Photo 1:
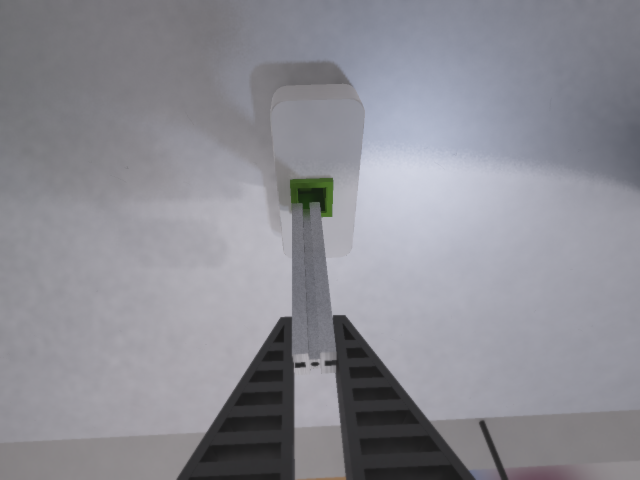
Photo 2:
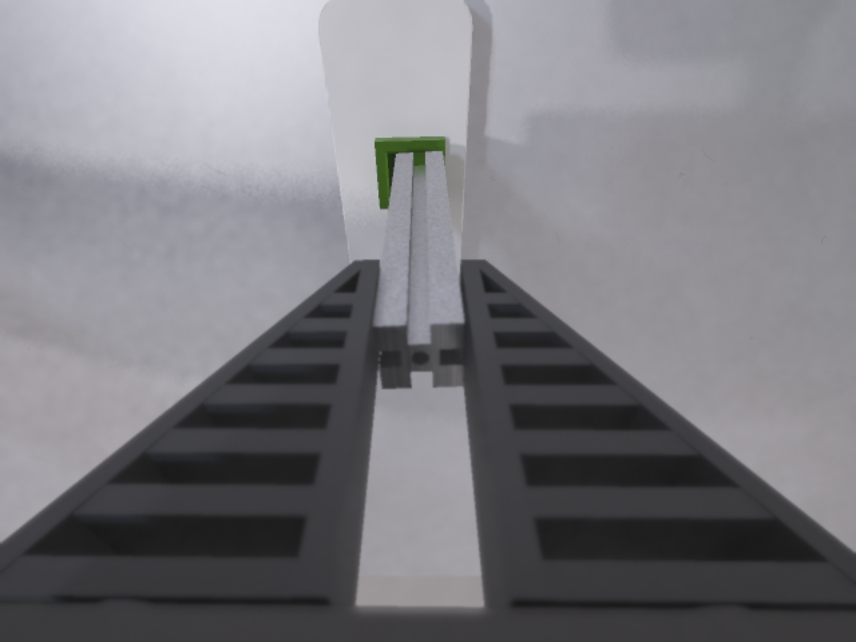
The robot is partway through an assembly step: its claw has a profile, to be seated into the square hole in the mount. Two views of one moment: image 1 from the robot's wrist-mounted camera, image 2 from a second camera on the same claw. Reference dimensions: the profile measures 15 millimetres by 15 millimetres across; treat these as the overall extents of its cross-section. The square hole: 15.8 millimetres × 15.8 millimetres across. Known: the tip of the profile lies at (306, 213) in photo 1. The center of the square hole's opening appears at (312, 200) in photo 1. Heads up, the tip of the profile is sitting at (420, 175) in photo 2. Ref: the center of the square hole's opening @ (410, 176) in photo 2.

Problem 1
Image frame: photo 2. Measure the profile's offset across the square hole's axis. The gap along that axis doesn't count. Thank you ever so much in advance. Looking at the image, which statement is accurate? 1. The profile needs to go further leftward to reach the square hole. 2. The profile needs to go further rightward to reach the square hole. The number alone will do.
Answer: 1
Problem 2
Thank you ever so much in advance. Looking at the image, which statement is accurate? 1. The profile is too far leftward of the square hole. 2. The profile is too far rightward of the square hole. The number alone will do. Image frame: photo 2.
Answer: 2
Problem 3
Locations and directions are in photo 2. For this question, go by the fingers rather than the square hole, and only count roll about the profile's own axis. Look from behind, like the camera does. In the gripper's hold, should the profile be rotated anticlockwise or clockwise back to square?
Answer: It should be rotated clockwise by 3 degrees.
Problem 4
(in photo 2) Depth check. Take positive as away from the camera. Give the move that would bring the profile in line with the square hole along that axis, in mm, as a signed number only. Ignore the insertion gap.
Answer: +3.2
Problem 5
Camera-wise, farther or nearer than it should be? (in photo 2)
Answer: Nearer
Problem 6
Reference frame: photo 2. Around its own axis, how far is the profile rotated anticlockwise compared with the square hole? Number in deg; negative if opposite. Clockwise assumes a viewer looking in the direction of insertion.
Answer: 2
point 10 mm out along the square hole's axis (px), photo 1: (312, 211)
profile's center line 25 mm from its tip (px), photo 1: (308, 243)
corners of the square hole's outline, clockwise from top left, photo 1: (297, 189), (326, 188), (325, 211), (298, 212)
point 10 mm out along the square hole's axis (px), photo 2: (410, 187)
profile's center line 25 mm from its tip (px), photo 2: (420, 206)
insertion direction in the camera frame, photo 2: [0.01, -0.64, 0.77]
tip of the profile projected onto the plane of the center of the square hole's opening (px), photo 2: (420, 167)
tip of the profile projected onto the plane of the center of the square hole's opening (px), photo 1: (306, 205)
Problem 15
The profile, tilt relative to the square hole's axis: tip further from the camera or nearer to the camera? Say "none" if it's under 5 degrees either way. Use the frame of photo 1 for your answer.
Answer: none
